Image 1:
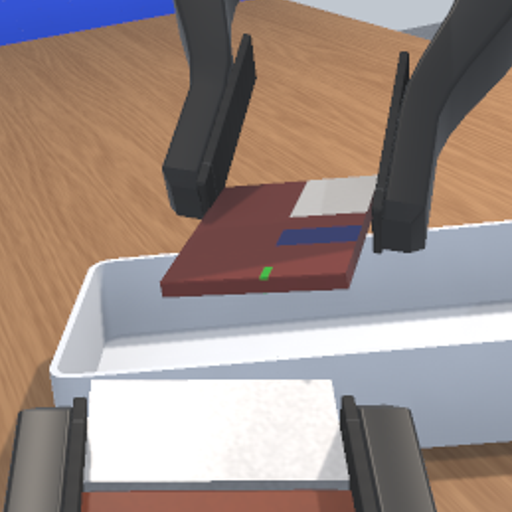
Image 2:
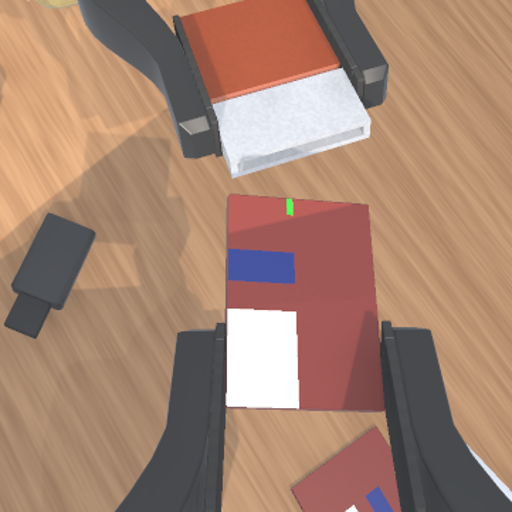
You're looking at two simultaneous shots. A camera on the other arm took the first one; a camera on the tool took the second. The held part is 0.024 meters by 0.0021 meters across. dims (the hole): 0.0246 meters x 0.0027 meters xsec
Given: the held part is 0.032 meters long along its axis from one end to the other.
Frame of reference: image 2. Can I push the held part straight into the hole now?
Not yet. Tilt the held part's back end 20.1° right and 8.2° to the near side, pivoting on its leading end. Roll it 13.5° counterclockwise, as seen from its back end. Shift the held part 4 mm right and 6 mm to the far side. Then push it straight in.

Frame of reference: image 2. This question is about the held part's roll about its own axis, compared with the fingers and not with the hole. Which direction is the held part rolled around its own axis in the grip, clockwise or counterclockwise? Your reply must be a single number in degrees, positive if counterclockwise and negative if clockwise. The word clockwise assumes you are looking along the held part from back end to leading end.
-13.5
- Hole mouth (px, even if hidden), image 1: (211, 397)
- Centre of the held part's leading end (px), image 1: (251, 286)
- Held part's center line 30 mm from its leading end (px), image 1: (298, 192)
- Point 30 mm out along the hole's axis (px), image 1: (202, 232)
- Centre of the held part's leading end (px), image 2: (298, 200)
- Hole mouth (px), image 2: (301, 148)
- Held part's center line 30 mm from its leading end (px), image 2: (305, 394)
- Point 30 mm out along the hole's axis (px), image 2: (366, 293)
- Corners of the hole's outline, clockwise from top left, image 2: (237, 163), (363, 125), (363, 134), (238, 172)
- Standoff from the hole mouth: 13 mm
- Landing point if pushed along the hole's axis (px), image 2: (273, 141)
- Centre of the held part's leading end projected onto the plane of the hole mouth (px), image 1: (259, 365)

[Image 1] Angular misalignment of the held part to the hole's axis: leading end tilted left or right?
Left

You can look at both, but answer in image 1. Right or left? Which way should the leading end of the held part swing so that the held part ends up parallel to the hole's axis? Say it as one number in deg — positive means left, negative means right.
-16.8
